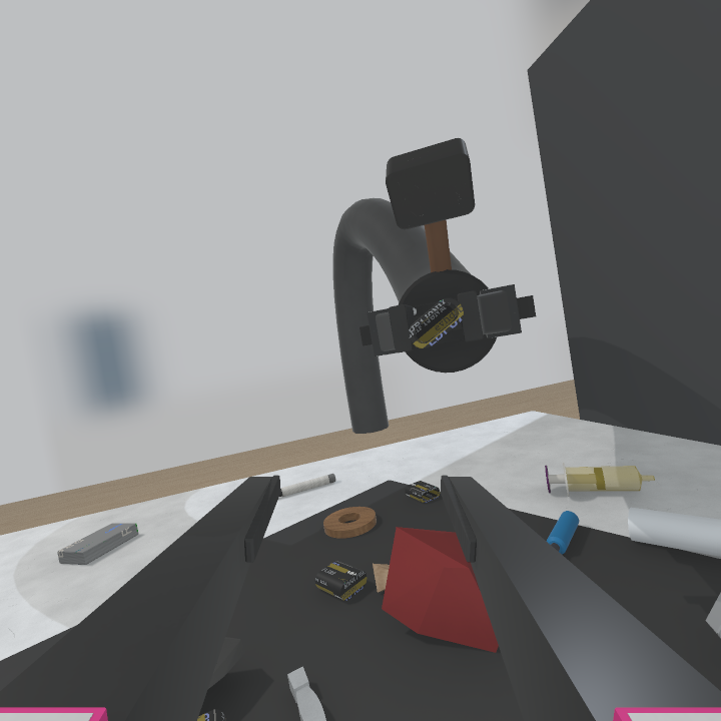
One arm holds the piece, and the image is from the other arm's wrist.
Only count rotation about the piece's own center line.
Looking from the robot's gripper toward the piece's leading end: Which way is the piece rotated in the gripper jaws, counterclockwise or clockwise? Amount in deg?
clockwise, 31°
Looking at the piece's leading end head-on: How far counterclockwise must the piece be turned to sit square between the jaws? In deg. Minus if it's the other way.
-31
